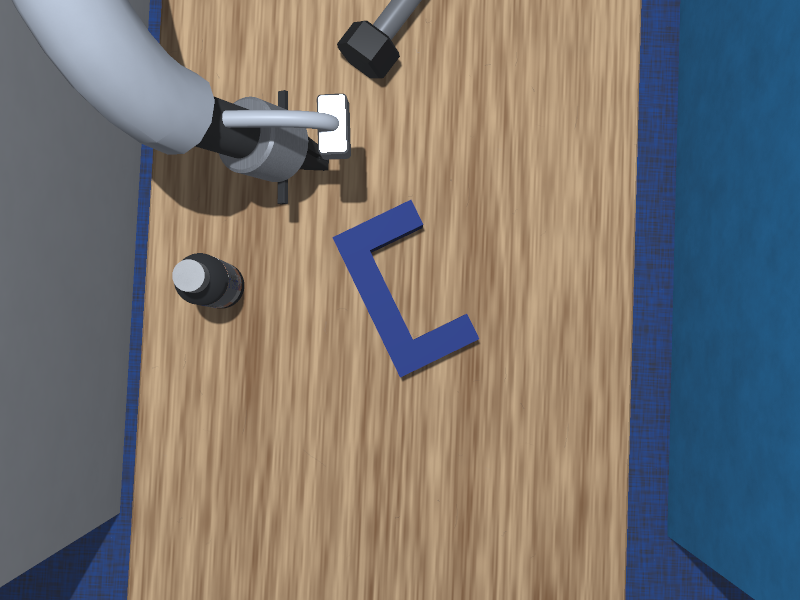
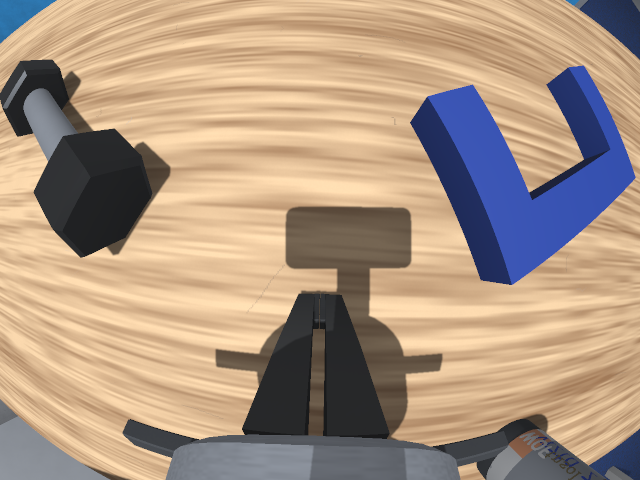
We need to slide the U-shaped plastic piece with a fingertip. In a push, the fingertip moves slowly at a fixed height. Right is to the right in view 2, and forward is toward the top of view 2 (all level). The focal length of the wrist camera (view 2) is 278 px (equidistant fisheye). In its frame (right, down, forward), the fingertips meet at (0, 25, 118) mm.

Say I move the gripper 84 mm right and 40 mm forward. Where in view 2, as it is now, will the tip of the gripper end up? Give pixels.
(489, 209)

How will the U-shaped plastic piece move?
It slides along with almost no turn.
